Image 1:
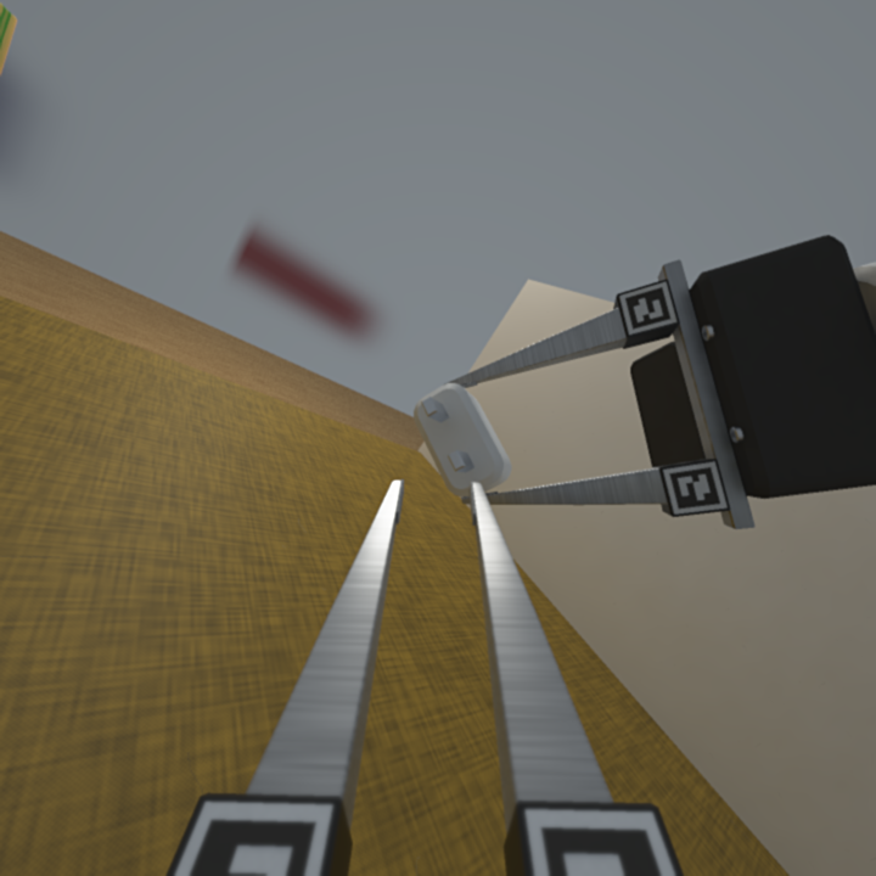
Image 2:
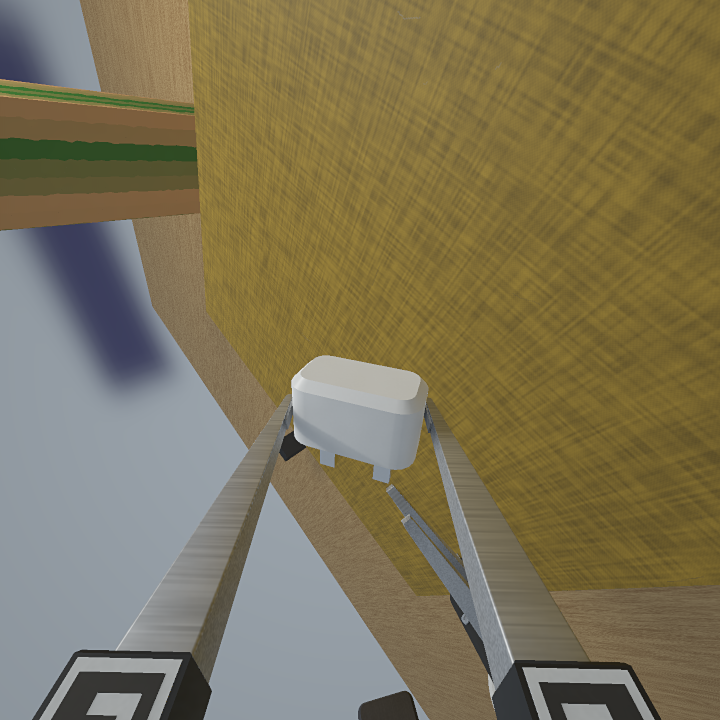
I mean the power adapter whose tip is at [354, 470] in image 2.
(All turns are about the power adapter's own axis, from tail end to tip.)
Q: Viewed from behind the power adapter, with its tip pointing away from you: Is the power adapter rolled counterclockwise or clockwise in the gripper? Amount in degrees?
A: clockwise, 18°

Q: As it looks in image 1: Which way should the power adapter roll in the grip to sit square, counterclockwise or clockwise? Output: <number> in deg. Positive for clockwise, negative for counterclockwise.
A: 18

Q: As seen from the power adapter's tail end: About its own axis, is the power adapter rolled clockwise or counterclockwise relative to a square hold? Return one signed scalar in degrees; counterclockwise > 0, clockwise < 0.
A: -18
